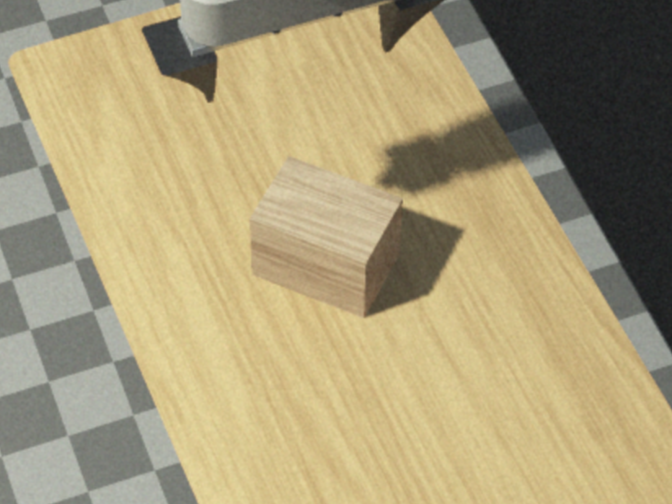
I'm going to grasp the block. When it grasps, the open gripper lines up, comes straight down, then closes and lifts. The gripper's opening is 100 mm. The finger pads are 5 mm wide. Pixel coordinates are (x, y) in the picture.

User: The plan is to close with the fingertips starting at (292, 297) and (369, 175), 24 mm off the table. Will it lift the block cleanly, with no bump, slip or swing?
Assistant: Yes
